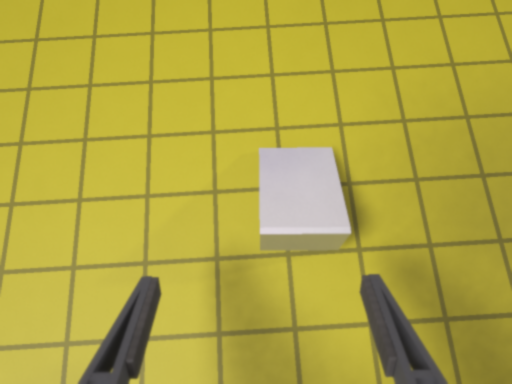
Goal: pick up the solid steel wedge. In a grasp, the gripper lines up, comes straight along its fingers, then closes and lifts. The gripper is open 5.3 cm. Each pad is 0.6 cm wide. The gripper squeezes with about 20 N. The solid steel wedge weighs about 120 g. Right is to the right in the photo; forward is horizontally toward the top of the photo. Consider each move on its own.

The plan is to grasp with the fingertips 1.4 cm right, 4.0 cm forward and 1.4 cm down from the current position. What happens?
The fingers miss it, and close on air.

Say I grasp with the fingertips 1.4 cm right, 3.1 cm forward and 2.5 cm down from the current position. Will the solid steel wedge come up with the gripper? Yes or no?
Yes

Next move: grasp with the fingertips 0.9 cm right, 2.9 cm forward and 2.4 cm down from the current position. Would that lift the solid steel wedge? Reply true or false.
true

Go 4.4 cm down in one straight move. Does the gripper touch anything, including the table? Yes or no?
Yes

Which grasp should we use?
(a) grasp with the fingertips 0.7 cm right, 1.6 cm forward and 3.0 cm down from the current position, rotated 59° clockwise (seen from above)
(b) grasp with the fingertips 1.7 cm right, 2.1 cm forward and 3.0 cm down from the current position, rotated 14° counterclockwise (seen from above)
(b)

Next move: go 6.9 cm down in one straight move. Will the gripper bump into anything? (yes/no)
yes

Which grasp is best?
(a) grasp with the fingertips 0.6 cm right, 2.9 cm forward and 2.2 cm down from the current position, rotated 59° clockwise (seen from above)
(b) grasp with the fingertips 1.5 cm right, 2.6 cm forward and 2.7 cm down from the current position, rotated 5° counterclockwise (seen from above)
(b)

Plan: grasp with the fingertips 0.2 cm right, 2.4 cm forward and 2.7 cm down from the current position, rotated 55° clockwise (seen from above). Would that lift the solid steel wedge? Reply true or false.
false

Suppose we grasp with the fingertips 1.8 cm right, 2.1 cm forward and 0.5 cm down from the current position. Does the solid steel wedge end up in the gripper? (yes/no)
no

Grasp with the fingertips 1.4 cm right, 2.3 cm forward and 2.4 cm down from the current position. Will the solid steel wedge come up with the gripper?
Yes.
